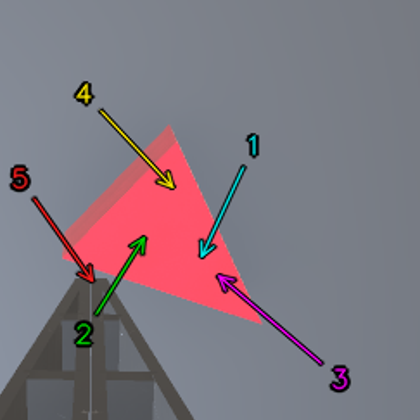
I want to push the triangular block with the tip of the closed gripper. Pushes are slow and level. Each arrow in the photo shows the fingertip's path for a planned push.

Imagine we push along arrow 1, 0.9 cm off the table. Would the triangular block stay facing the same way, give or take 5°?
No
